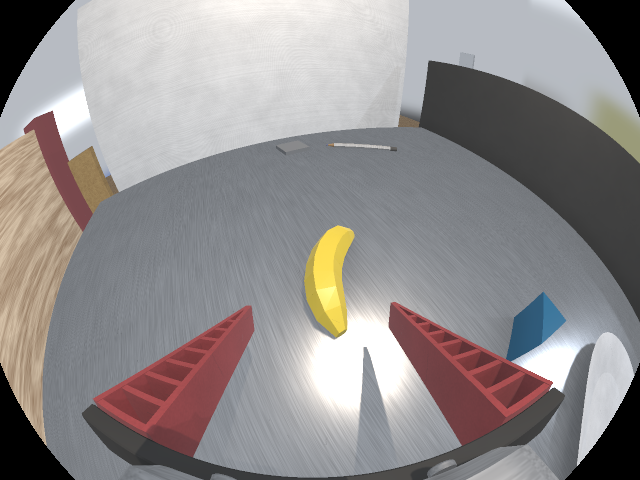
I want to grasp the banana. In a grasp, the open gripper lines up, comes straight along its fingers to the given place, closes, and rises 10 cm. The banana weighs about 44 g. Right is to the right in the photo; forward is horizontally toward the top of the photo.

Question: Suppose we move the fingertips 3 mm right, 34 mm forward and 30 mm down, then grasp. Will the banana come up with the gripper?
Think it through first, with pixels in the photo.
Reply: Open fingertips: (274, 294) and (374, 291)
Their height above the table: 13 mm
Way in: clear.
The fingers overlap it by 19 mm from their tips.
Width at the pads: 28 mm
Once gripped, the pads press on it about 5° from head-on.
Weight: about 44 g
Center of mass: (329, 267)
The pads can hold that.
Answer: Yes

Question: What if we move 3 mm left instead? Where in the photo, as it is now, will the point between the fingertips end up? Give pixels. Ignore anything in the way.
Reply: (316, 319)

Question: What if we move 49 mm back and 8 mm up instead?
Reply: (322, 411)
